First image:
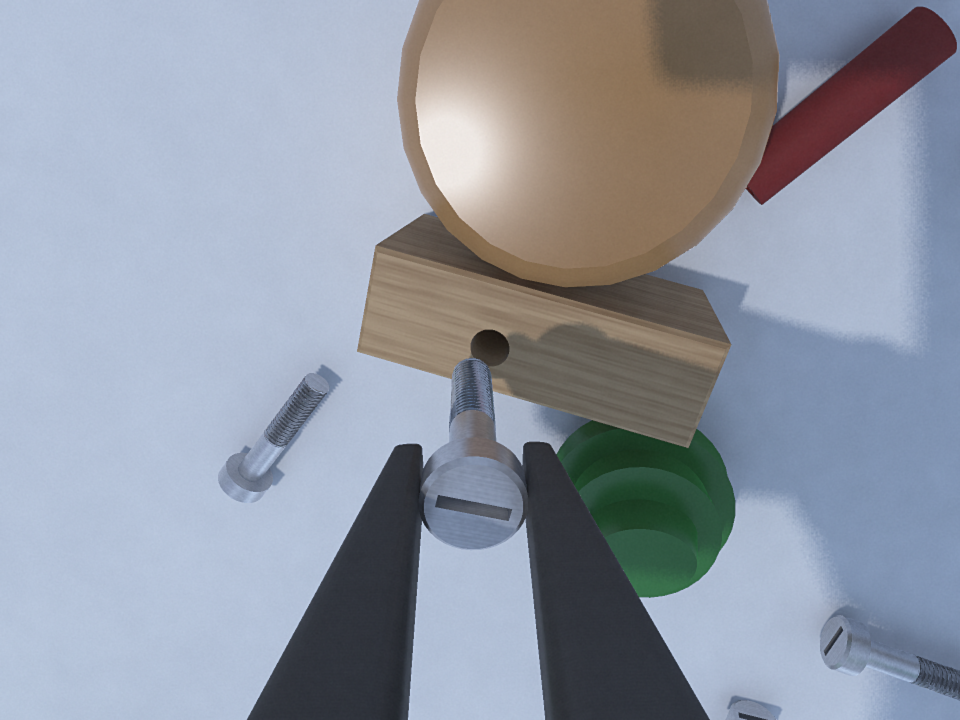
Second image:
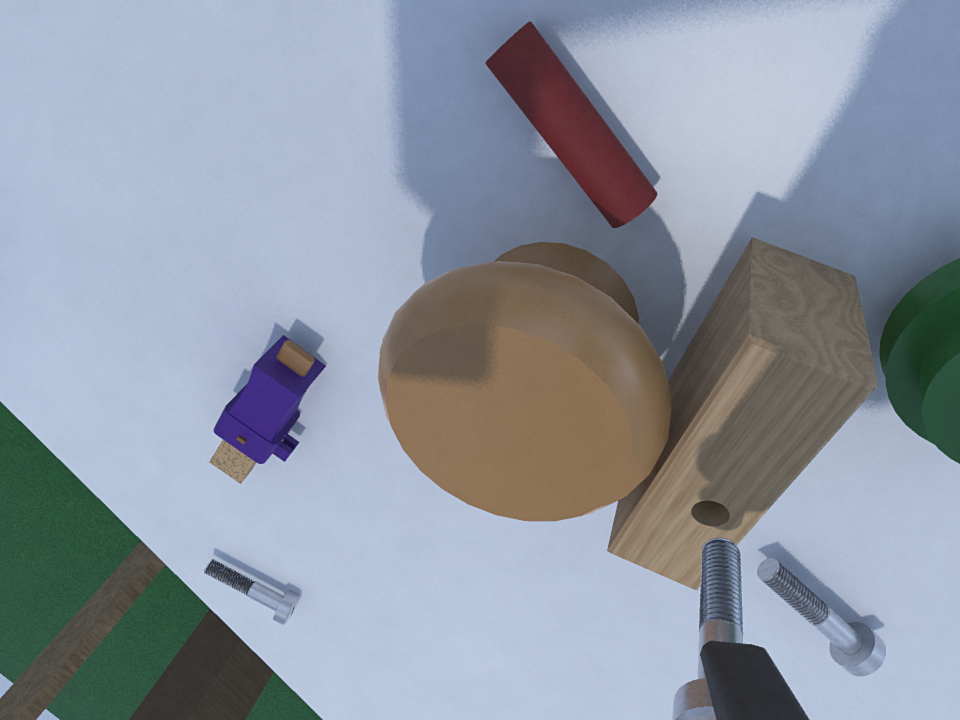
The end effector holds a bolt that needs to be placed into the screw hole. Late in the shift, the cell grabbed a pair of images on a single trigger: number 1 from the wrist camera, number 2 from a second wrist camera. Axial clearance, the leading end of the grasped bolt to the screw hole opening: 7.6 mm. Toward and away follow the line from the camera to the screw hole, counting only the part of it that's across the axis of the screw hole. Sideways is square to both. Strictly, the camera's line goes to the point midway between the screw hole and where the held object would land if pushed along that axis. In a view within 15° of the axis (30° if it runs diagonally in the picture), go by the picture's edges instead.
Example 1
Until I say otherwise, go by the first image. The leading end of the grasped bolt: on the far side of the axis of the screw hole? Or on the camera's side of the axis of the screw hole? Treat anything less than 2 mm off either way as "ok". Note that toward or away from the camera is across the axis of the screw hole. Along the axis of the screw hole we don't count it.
Far side
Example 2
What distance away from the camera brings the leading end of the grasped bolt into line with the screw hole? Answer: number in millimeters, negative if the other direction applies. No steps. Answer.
-4.0
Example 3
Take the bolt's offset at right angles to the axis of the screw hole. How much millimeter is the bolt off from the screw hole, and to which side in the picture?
1.0 mm to the left
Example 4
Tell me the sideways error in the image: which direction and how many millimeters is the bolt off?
Left, 1.0 mm
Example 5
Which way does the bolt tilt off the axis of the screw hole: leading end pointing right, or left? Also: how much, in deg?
Left, 9.9 degrees
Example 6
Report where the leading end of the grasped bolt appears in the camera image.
(471, 375)
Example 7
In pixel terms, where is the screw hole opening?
(489, 348)
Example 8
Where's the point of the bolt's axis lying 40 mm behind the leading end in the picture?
(473, 482)
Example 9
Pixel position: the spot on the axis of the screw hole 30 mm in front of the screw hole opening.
(462, 409)
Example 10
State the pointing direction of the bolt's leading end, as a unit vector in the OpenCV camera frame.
[-0.02, -0.37, 0.93]
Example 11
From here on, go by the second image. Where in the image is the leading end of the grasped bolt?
(721, 551)
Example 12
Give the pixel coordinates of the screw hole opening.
(710, 513)
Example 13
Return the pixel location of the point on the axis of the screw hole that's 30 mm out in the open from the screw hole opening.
(700, 630)
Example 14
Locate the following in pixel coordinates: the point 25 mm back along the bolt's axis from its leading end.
(720, 640)
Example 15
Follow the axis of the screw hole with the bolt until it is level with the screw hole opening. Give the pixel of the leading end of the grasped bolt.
(722, 524)
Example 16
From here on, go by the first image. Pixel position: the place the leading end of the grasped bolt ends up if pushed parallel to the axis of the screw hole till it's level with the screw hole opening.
(478, 361)
